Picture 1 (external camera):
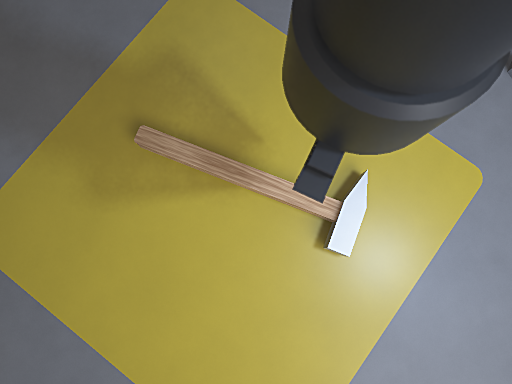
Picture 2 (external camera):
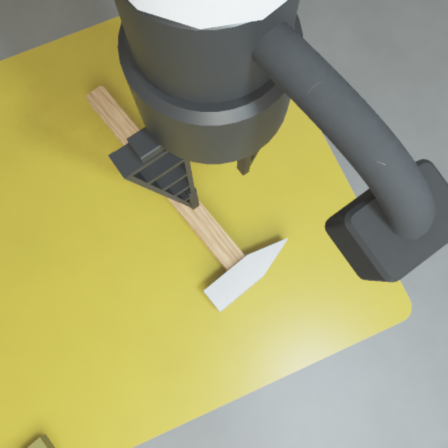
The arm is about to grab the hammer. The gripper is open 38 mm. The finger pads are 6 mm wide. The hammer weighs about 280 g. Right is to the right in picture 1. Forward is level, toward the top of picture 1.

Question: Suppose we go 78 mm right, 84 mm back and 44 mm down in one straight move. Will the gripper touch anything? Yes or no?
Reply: No
